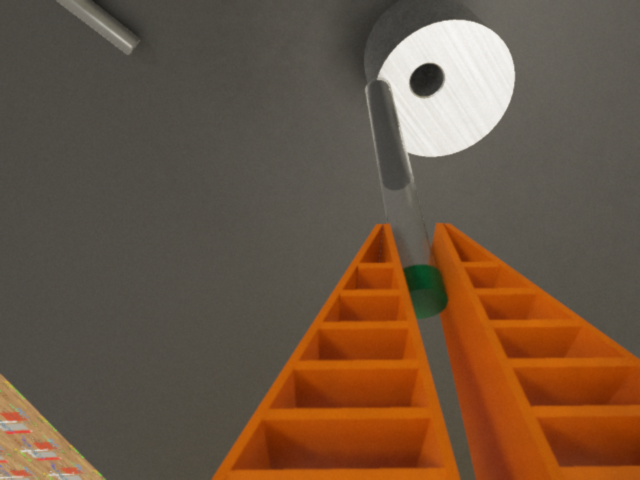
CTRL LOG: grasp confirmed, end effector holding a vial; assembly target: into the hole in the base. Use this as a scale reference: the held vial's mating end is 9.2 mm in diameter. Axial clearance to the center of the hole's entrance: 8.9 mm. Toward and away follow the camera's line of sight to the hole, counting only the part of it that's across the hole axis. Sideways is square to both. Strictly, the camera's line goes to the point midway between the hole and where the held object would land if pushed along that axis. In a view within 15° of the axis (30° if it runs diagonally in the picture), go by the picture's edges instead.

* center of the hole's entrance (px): (427, 81)
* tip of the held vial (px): (377, 88)
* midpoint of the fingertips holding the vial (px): (409, 244)
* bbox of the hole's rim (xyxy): [410, 64, 443, 97]
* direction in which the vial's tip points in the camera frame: [-0.01, -0.73, 0.69]
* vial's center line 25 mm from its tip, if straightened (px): (386, 118)
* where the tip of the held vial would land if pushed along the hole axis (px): (375, 78)

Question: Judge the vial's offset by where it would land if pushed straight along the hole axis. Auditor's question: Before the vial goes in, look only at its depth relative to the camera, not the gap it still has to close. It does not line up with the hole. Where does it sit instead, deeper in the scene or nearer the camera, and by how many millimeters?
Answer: Nearer the camera, 10 mm

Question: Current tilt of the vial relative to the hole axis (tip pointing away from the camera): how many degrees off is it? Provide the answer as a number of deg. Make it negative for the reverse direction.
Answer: -6

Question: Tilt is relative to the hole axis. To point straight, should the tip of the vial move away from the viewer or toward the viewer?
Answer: away

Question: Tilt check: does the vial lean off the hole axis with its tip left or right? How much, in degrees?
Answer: 3° right

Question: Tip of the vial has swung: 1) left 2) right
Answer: 2
